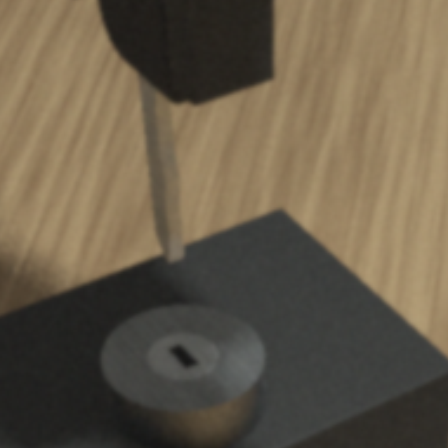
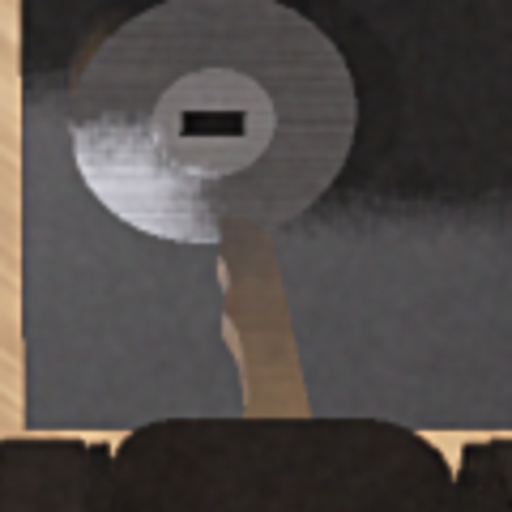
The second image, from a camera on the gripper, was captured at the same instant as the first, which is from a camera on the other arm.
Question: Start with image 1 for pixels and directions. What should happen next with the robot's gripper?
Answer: It's lined up and straight, so push it straight in.
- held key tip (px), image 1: (173, 256)
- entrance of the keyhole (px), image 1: (183, 356)
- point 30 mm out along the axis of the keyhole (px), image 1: (166, 193)
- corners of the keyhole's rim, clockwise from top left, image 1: (166, 349), (180, 343), (200, 363), (186, 369)
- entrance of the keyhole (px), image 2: (213, 123)
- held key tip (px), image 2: (231, 228)
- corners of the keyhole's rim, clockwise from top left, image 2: (181, 111), (246, 111), (244, 135), (179, 135)
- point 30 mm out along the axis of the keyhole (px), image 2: (244, 297)
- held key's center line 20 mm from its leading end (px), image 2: (256, 365)
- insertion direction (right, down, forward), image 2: [0.00, -0.53, 0.85]
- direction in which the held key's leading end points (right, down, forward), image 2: [0.00, -0.53, 0.85]
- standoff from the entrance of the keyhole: 19 mm
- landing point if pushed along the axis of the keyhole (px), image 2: (213, 124)
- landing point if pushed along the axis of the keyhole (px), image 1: (183, 356)
